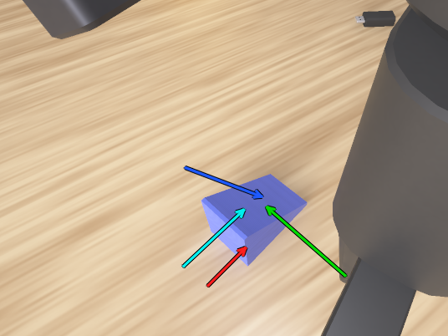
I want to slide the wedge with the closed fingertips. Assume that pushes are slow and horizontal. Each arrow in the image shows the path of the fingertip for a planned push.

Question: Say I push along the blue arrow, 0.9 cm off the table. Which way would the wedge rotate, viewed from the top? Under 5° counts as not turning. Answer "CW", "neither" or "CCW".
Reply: CW
